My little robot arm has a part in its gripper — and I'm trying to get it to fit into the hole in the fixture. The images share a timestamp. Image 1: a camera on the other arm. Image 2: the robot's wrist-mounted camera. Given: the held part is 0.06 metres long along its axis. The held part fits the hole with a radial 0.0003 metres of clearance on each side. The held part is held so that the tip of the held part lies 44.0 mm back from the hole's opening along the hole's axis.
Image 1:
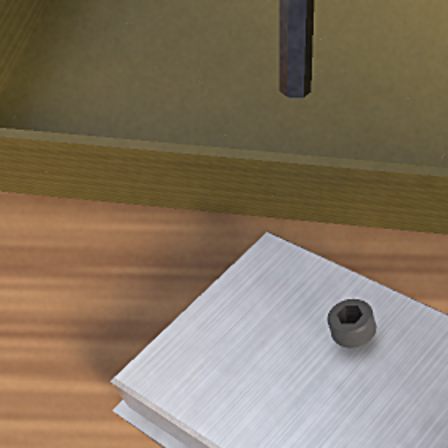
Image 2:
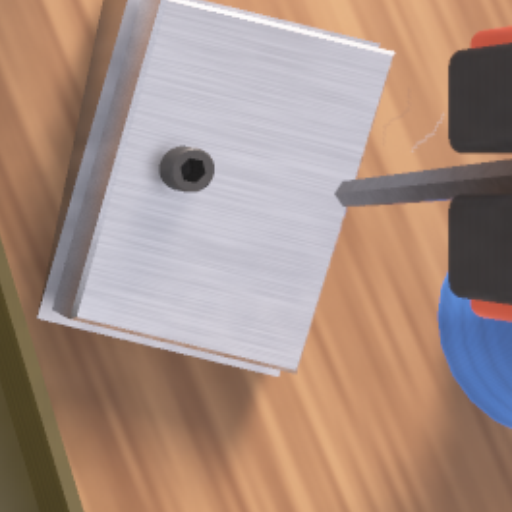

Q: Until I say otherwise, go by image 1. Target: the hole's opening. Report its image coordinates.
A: (349, 314)

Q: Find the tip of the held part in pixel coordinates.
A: (295, 93)

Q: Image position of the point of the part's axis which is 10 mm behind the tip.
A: (296, 12)

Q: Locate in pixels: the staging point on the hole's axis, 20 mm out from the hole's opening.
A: (327, 230)

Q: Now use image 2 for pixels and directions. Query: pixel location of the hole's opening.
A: (193, 170)

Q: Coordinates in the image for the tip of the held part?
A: (350, 193)

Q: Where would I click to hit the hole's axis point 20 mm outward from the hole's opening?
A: (255, 181)

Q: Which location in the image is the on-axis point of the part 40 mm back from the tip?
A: (483, 180)

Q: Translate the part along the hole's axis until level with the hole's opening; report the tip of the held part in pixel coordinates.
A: (192, 167)

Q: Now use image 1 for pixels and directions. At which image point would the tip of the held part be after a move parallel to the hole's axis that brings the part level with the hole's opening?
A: (352, 314)

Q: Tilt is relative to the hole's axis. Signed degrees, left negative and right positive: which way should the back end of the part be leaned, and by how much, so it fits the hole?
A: -15°

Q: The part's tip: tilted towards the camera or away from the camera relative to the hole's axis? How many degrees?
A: Towards, 8 degrees

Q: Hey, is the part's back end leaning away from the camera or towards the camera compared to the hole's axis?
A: Away

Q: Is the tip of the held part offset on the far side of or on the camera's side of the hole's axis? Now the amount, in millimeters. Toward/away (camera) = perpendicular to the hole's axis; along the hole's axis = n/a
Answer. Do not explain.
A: Camera's side, 0.2 mm

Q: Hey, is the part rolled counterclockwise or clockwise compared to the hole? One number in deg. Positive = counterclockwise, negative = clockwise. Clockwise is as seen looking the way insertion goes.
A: +14

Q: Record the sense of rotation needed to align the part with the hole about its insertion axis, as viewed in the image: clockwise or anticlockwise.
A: clockwise

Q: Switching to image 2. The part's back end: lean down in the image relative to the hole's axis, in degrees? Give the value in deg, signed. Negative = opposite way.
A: -5

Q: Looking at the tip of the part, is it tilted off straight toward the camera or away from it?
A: Away
